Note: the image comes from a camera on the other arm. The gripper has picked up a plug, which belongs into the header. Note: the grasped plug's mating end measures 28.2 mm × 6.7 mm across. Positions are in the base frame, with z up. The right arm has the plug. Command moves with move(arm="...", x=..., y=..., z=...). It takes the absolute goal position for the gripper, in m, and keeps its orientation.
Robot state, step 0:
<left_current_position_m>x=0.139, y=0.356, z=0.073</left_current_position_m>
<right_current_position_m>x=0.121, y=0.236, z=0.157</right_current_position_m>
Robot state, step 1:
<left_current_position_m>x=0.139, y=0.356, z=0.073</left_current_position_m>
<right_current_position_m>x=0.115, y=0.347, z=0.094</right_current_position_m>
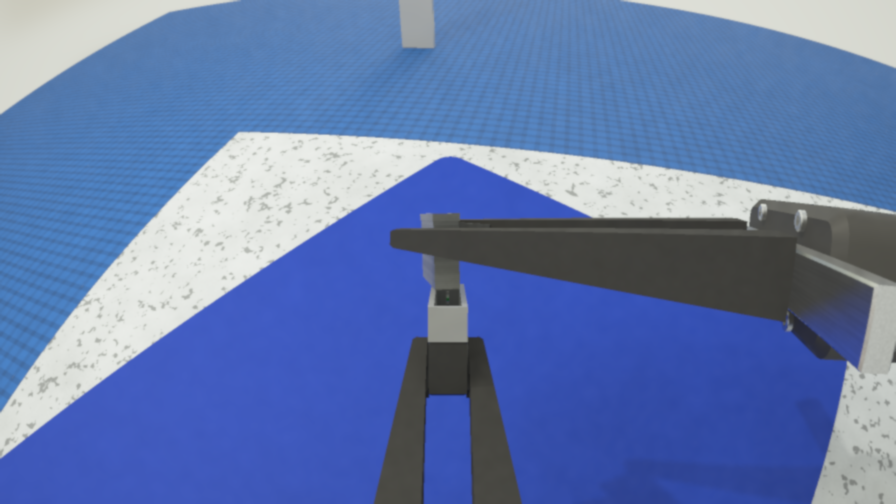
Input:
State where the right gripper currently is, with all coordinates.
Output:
x=0.115, y=0.347, z=0.094
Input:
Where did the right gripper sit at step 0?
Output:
x=0.121, y=0.236, z=0.157
